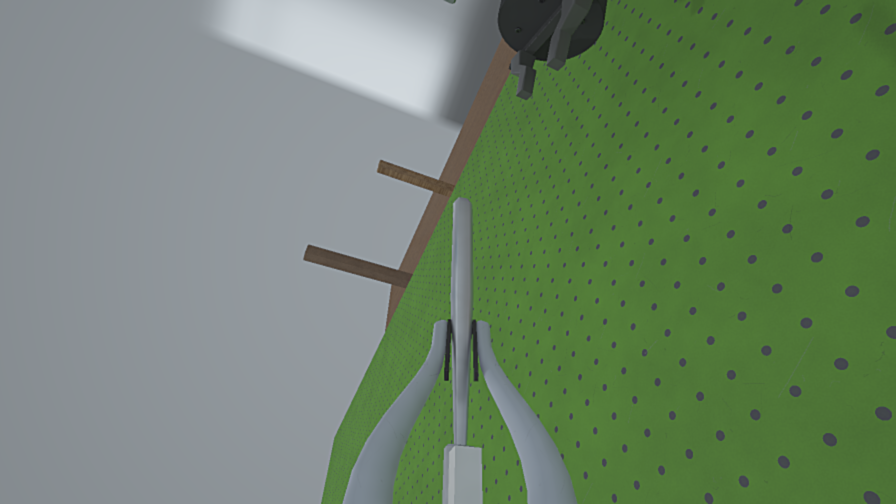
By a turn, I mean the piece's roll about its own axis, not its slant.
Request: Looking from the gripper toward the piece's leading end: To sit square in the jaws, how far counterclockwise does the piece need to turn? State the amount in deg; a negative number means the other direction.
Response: 14
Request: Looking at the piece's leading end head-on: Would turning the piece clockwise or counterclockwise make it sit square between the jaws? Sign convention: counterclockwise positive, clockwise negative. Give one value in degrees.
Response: -14
